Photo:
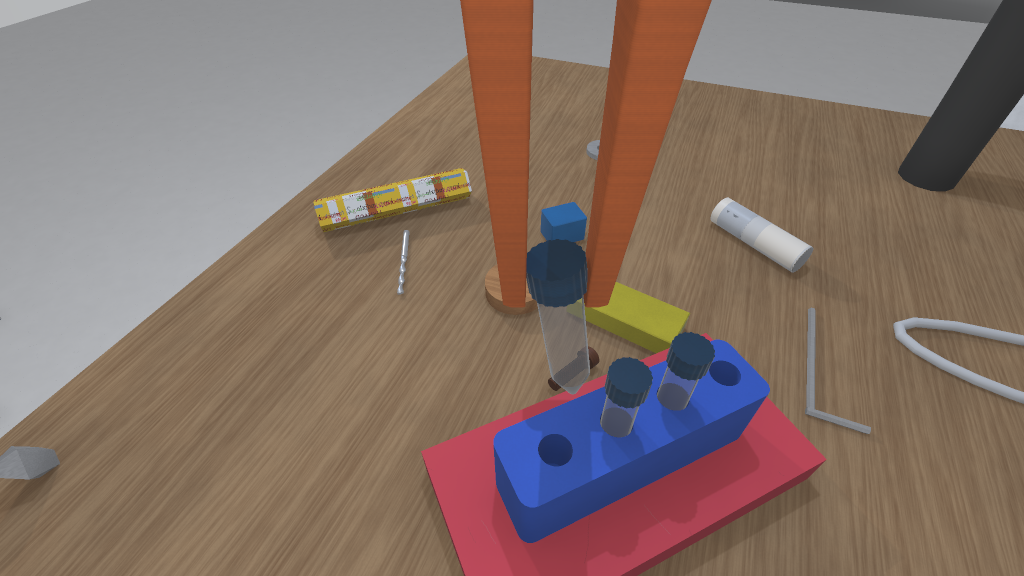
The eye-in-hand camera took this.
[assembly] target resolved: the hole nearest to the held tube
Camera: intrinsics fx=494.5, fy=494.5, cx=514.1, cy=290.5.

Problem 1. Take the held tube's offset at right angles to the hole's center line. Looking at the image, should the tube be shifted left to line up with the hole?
Yes
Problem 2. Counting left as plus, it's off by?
-3 mm
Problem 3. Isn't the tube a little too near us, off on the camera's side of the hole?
No
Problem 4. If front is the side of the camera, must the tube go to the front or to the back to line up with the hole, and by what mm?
To the front, 3 mm.
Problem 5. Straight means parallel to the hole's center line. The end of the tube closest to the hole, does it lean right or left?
It leans right.
